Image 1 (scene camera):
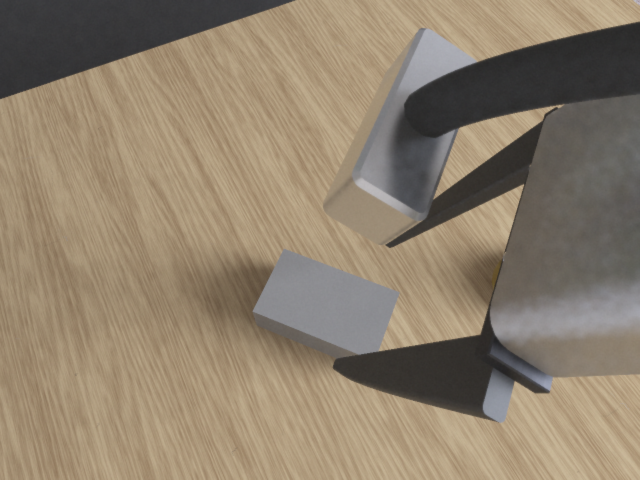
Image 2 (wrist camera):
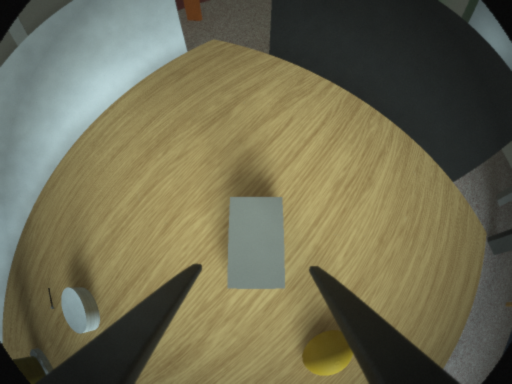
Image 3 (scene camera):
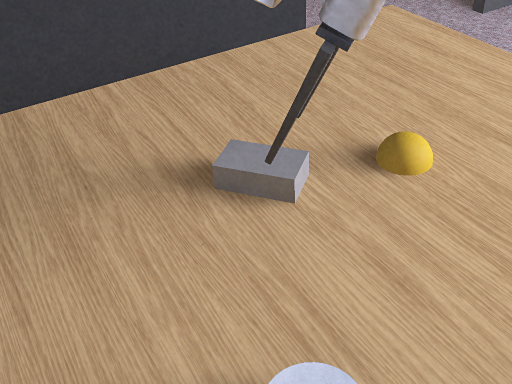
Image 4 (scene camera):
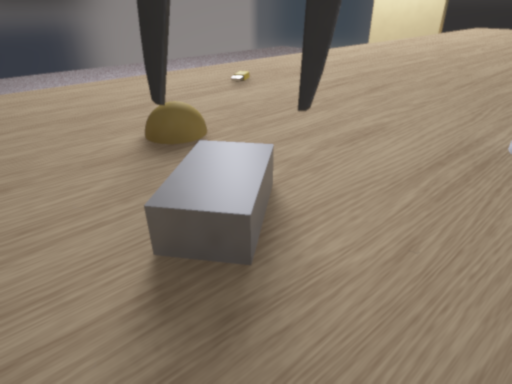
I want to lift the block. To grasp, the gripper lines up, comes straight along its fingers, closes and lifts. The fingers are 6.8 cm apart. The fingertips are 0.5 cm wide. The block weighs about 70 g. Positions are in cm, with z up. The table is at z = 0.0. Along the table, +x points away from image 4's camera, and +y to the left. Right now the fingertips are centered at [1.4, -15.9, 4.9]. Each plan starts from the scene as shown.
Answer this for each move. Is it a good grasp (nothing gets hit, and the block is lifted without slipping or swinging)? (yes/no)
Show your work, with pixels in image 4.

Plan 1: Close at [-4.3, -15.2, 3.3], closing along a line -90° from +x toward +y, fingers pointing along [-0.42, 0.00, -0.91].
Open fingertips: [109, 192] and [291, 191]
Their height above the table: 3.3 cm
Way in: clear.
Between the pads: nothing. They close 0.8 cm short of it.
Answer: no

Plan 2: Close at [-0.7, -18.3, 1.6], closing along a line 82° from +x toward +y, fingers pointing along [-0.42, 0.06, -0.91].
Open fingertips: [209, 182] and [349, 189]
Their height above the table: 1.6 cm
Way in: a finger hits the block at [206, 161].
Answer: no

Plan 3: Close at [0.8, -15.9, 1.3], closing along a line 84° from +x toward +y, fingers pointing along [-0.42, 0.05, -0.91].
Open fingertips: [167, 176] and [293, 181]
Their height above the table: 1.3 cm
Way in: clear.
The fingers overlap it by 1.5 cm from their tips.
Width at the pads: 4.2 cm
Once gripped, the pads press on it head-on.
Weight: about 70 g
Center of mass: [221, 192]
The pads can hold that.
Answer: yes
